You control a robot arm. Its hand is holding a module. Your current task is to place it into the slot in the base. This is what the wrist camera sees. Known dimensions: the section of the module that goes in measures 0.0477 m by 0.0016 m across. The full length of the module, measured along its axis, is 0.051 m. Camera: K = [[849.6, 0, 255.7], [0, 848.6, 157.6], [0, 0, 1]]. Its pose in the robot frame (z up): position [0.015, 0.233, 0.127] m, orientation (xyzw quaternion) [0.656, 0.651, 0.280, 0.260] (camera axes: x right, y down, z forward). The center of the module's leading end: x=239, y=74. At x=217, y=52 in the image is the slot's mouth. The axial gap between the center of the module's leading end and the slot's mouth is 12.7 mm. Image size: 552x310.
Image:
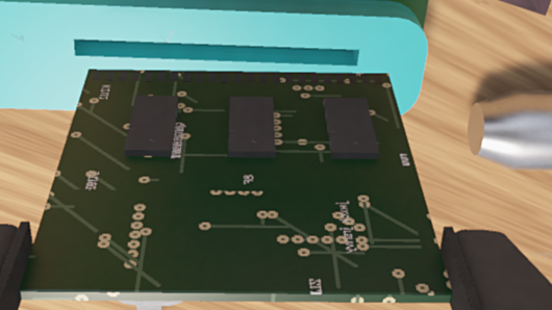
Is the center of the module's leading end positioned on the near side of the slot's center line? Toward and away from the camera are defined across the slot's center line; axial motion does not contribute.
yes
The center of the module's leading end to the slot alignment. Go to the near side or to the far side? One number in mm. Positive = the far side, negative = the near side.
2.1
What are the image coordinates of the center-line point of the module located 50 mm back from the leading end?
x=236, y=292
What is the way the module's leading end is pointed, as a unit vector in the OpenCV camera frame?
[-0.01, -0.57, 0.82]
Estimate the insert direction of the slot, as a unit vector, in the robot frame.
[0.21, -0.01, -0.98]
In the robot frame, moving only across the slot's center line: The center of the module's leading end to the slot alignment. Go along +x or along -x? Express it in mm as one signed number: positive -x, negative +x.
-2.0
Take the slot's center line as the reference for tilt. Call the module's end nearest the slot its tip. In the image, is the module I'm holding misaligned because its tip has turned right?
Yes
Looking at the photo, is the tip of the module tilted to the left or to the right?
To the right.
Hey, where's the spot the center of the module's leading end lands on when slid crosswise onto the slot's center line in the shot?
x=218, y=86
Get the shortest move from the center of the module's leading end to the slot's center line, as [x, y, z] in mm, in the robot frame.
[2.0, -3.4, 0.5]
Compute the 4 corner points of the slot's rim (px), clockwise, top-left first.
x=73, y=38, x=359, y=49, x=357, y=66, x=74, y=55
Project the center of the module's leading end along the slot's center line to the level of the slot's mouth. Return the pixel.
x=237, y=41
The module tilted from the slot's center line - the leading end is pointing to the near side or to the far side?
near side
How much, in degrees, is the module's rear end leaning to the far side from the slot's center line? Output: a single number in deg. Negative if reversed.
2
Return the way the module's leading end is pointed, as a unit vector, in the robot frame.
[0.18, 0.02, -0.98]
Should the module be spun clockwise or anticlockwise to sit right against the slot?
clockwise
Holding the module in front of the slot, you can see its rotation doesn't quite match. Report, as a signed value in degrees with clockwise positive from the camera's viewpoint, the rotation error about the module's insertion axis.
-2 degrees
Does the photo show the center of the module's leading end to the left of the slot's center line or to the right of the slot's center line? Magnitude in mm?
right, 3.4 mm
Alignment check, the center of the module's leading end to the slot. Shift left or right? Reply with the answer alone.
left
